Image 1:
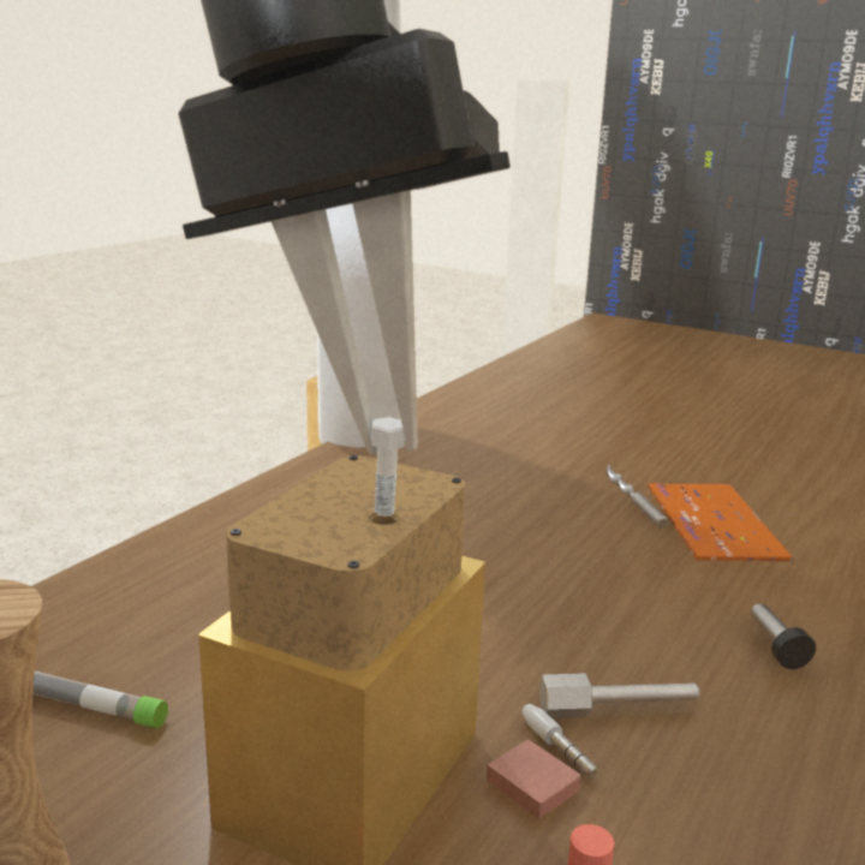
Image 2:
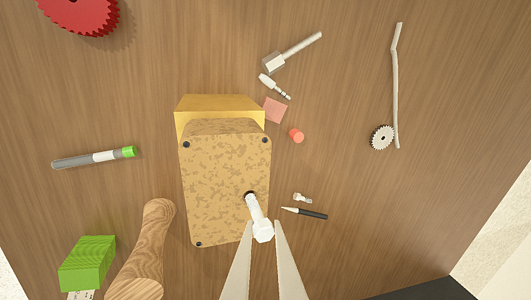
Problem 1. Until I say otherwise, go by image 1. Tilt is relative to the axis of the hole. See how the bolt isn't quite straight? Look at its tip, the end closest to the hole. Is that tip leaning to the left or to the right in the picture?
Left
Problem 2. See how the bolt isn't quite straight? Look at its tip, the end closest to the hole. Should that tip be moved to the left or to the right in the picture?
Right
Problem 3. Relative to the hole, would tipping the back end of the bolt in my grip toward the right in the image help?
No
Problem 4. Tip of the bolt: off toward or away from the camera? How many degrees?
Away, 2°
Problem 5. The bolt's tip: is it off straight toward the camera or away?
Away, by 2°.
